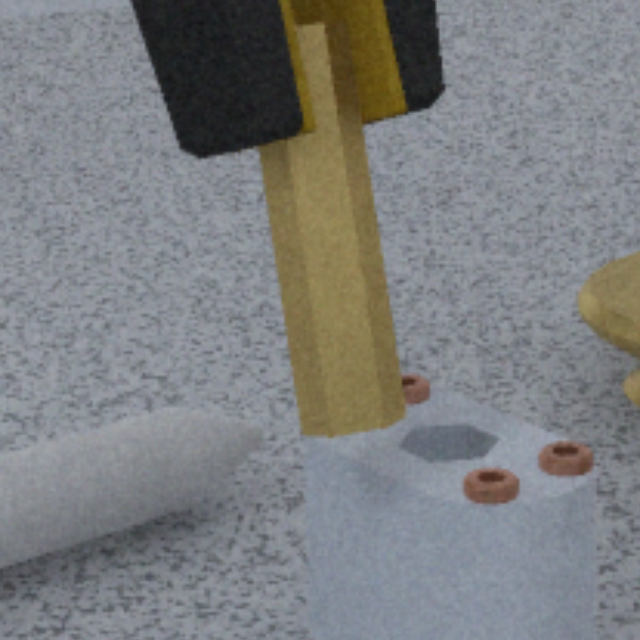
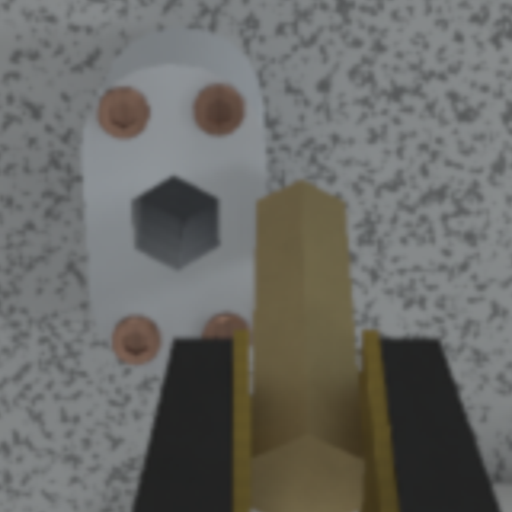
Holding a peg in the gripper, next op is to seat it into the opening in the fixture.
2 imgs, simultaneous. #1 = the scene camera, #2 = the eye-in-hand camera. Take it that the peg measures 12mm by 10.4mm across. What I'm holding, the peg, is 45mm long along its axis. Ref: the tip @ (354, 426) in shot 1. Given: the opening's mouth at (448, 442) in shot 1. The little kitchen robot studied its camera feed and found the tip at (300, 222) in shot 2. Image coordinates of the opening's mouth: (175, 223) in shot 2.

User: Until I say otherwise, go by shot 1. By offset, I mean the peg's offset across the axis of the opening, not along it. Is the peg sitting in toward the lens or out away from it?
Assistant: in
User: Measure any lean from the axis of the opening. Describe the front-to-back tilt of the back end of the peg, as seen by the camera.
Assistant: Leaning away from the camera
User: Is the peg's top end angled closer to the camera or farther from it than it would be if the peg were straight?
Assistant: It's angled farther from the camera.
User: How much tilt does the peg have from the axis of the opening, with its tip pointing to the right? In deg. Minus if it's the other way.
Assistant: +8
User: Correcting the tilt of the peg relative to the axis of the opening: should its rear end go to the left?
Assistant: no
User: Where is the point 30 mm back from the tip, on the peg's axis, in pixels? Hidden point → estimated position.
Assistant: (314, 159)
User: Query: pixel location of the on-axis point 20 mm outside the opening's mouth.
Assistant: (446, 278)
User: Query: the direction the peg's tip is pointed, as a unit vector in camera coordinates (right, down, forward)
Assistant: [0.15, 0.99, -0.03]
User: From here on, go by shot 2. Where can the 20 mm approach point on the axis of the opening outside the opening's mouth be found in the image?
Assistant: (167, 278)
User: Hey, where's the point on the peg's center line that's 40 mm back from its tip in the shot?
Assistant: (305, 449)
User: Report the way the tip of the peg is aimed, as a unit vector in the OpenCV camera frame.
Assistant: [0.02, -0.52, 0.85]
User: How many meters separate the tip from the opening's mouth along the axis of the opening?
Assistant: 0.007 m
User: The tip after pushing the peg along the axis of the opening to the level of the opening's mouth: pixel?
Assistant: (298, 206)
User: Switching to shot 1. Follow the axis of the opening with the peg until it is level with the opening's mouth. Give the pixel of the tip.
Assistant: (355, 481)
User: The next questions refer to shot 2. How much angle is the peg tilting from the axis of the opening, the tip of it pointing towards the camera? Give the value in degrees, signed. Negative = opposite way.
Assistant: +15
